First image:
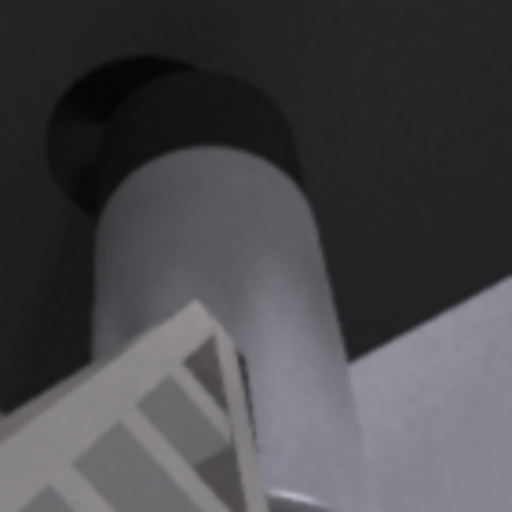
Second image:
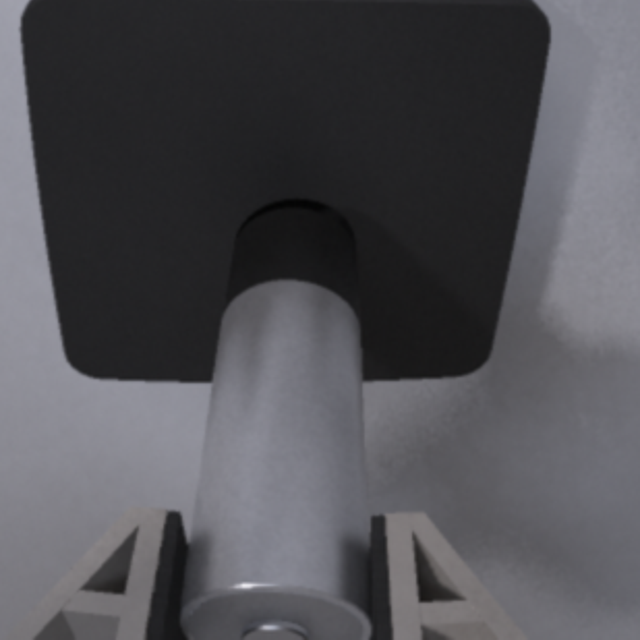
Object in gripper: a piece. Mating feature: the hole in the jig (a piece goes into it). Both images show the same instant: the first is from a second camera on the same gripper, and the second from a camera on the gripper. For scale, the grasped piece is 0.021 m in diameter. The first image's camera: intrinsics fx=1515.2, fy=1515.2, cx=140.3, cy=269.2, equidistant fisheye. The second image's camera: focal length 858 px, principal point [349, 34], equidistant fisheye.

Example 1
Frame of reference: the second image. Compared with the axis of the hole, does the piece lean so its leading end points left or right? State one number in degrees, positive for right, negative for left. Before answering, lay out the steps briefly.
Leading end at [294, 257]
50 mm back along its center line: [281, 495]
If it were straight, that would be at [315, 495]
The difference has a component of 33.3 px left
At about 8.1 px/mm, that's 33.3 / 8.1 = 4.1 mm
Its back end leans asin(4.1 / 50) = 5° that way, so its leading end points right
So: 5
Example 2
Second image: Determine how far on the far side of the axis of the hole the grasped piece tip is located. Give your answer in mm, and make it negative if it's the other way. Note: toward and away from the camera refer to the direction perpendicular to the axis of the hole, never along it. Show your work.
The second image: leading end at [294, 257], hole at [295, 248]
The first image: leading end at [197, 160], hole at [144, 144]
Let g be the gap along the axis, d the offset away from the second image's camera, and s the offset to the right in the second image
s ≈ -0.2 mm
In the second image it looks 1.5 mm out along the axis: 0.6 g + 0.8 d = 1.5
In the first image it looks 5.4 mm across the axis (right is positive): -0.85 d + 0.53 s = 5.4
Solving: g = 11.1 mm, d = -6.5 mm
So: -6.5
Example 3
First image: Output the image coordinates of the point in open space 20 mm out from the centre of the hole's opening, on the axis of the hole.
[155, 238]
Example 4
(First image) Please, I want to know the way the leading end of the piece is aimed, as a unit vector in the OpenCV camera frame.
[-0.01, -0.50, 0.87]
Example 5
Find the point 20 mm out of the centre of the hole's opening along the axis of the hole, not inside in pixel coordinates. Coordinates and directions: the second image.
[300, 320]
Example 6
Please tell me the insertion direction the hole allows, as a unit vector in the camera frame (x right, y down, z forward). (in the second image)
[-0.10, -0.38, 0.92]
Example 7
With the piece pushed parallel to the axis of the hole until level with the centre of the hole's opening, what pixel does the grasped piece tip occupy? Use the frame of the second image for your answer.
[292, 220]
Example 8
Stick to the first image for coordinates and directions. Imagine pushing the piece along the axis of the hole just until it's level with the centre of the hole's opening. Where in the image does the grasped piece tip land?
[189, 111]
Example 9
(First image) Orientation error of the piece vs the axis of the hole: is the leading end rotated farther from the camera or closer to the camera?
Farther
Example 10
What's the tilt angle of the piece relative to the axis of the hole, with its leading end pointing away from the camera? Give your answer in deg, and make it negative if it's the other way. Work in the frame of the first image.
4
